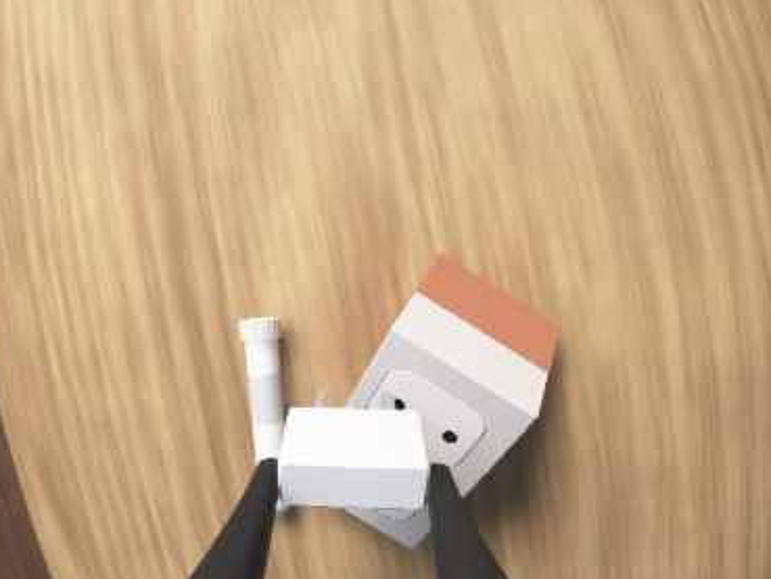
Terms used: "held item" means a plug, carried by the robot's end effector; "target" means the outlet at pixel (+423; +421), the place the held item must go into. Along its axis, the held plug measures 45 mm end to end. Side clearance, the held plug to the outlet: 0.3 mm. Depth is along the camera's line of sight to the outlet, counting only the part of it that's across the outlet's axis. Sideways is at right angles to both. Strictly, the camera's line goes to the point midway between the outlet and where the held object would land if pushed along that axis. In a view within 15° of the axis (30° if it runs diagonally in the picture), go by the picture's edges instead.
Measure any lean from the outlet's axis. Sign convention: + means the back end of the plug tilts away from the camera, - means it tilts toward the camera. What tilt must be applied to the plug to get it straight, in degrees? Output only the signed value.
+18
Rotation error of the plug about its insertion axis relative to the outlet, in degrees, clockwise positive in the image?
-24
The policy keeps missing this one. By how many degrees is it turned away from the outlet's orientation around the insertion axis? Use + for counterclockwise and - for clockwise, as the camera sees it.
24°
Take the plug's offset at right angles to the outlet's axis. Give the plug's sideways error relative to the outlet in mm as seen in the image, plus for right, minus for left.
-21.6 mm
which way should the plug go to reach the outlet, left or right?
right
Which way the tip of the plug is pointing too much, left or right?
It points too much to the left.
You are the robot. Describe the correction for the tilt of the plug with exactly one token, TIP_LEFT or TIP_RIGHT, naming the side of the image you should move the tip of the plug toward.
TIP_RIGHT
